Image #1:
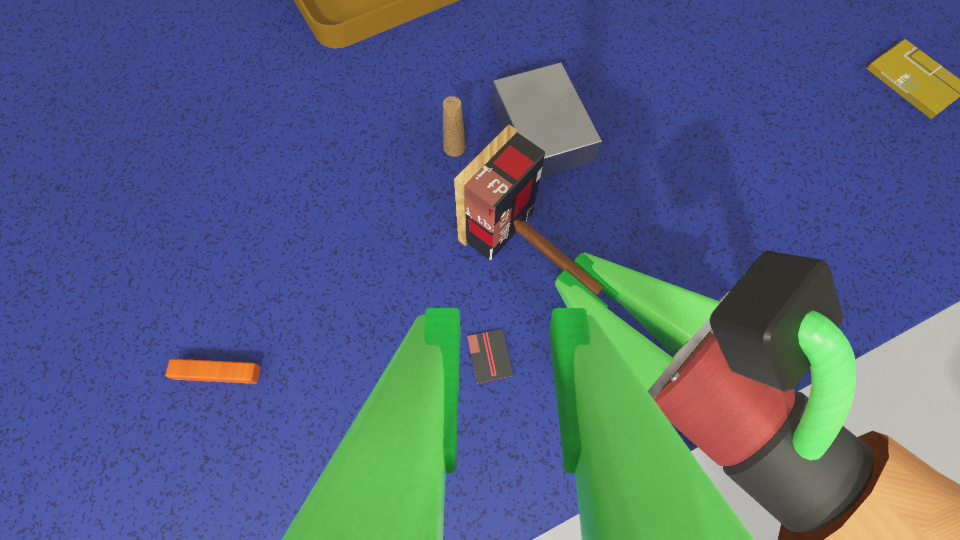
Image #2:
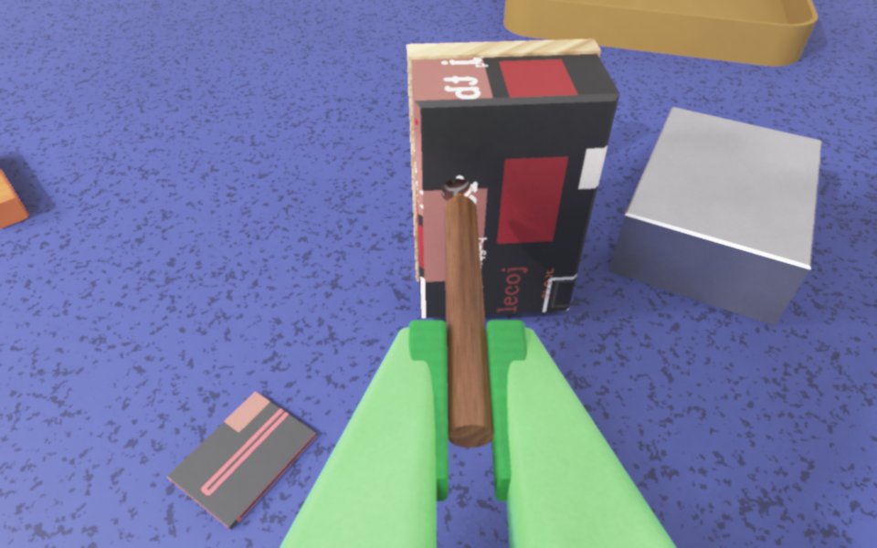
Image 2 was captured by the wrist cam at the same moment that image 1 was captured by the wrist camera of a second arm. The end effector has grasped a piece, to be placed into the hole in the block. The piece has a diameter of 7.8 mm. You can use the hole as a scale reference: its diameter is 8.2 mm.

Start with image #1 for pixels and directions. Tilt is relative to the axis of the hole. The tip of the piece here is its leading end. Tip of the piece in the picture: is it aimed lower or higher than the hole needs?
higher
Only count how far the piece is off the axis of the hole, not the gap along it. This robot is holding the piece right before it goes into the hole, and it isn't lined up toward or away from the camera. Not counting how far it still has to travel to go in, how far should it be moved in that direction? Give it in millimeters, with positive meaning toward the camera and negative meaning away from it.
-4 mm
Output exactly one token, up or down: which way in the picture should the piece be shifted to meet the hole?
down
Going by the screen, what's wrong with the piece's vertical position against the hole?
It's high
